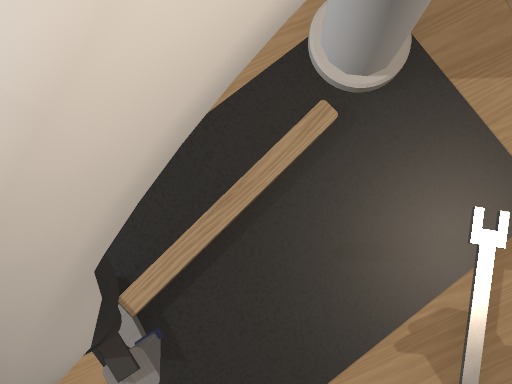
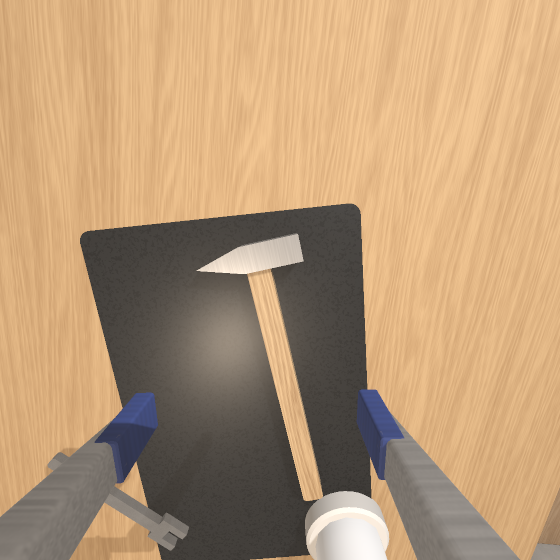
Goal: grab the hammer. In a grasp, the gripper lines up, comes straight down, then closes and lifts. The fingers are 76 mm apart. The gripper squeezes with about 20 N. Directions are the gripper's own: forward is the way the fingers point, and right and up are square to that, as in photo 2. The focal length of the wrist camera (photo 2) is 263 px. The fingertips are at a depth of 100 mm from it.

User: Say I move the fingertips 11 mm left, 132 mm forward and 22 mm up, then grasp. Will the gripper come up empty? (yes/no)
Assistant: yes
